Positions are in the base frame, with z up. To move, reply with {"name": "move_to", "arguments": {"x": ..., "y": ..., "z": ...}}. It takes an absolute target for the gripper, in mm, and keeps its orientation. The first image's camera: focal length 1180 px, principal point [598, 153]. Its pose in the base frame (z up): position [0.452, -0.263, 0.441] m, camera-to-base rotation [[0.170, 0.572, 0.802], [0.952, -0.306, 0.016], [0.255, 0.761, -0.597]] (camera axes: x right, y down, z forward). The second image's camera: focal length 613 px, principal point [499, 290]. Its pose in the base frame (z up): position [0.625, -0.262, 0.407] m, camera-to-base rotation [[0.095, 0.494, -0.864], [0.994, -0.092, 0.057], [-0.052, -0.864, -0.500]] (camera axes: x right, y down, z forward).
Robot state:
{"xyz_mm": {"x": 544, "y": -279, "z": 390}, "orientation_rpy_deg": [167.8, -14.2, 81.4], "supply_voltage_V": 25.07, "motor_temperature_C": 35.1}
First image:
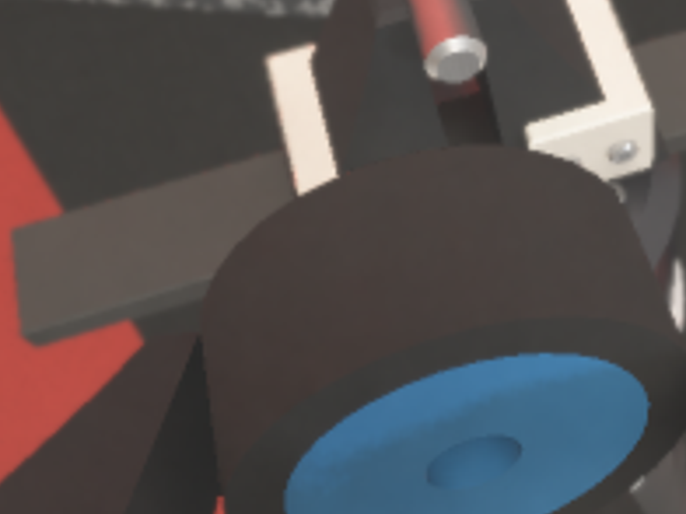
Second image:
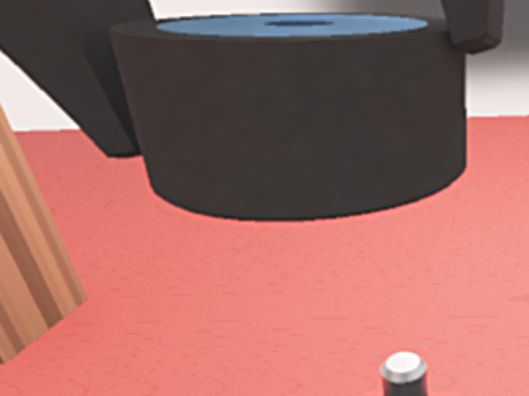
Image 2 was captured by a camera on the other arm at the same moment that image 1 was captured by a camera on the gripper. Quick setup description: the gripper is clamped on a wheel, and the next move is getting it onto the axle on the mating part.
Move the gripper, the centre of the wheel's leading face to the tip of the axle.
{"name": "move_to", "arguments": {"x": 549, "y": -271, "z": 360}}
